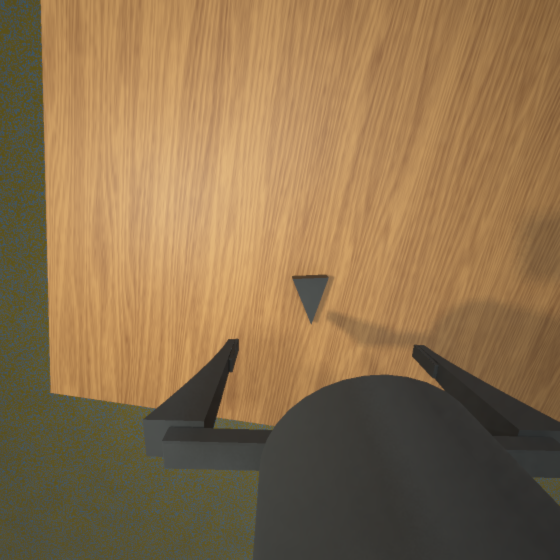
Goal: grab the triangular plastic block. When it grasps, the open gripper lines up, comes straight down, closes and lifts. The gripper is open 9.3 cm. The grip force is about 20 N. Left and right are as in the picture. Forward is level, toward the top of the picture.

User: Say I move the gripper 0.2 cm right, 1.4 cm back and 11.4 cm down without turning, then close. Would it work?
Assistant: Yes
